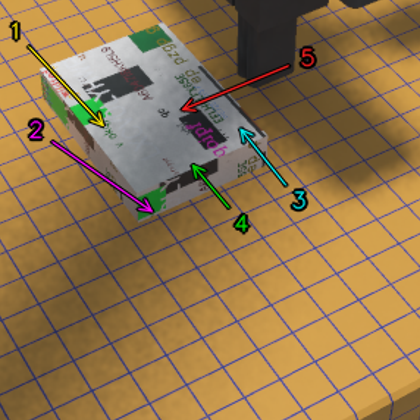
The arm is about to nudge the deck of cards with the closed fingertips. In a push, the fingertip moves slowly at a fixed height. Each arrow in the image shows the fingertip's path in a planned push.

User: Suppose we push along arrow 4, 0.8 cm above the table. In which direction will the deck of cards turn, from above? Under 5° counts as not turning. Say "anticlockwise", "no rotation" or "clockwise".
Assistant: no rotation
